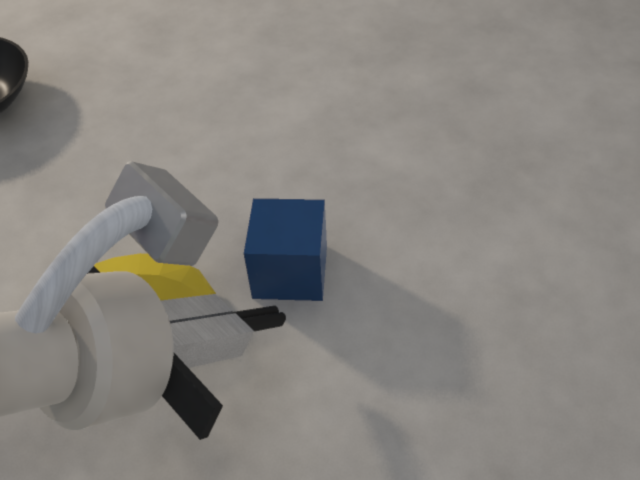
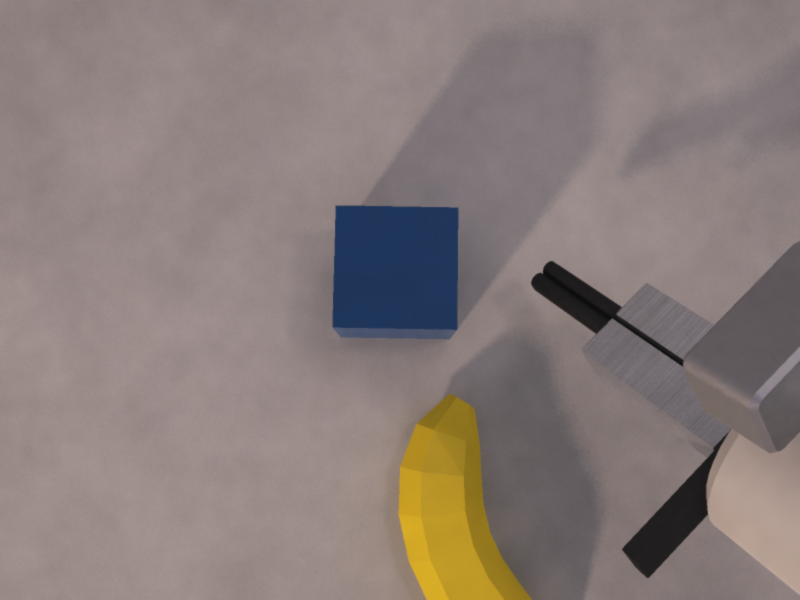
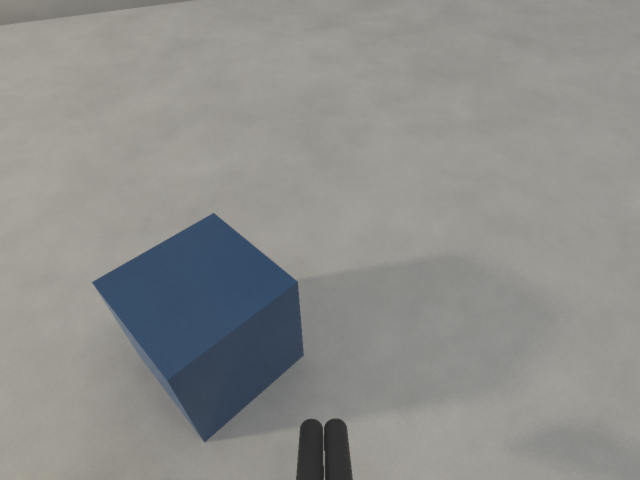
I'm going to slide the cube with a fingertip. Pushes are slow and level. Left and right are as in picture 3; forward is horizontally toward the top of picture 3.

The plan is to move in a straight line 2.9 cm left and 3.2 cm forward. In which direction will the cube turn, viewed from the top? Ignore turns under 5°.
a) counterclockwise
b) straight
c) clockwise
b

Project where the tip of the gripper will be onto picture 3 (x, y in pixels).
(237, 336)
